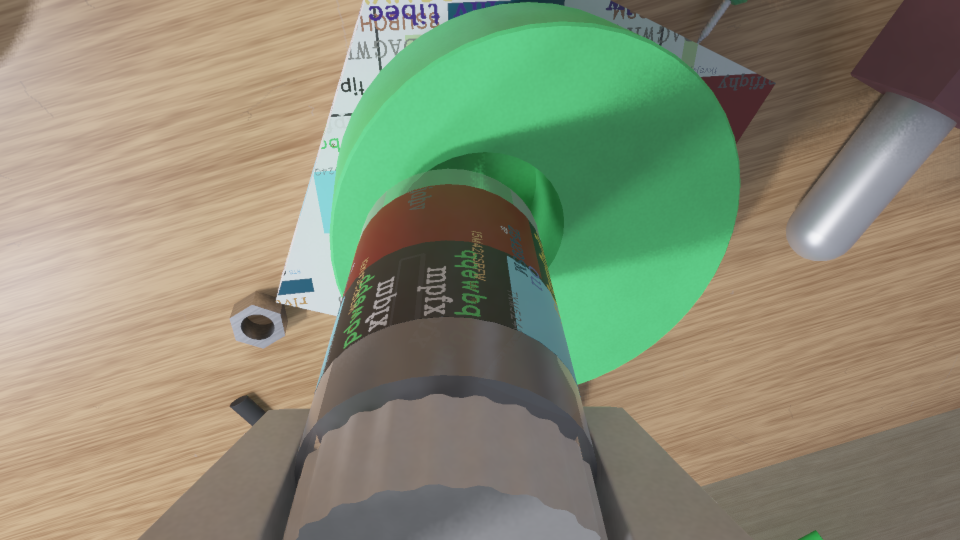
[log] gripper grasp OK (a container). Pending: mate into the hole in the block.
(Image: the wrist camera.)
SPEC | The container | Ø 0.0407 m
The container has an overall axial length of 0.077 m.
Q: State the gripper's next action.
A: Swing the container's rear end 7° right, pivoting on its leading end. Shift the container 7.4 mm right and 4.3 mm away from the camera. Then slide it straight in.
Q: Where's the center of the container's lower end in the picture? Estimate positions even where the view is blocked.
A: (451, 248)
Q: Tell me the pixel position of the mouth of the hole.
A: (479, 235)
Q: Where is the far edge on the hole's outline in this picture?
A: (498, 302)
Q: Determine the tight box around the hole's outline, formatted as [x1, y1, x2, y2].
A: [391, 152, 563, 306]
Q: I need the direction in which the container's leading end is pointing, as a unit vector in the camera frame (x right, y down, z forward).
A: [-0.03, -0.54, 0.84]
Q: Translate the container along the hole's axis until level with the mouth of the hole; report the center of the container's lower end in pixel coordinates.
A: (446, 229)
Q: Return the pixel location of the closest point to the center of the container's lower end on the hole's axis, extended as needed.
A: (486, 254)
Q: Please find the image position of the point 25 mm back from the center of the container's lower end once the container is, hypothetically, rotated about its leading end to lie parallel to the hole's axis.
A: (467, 312)
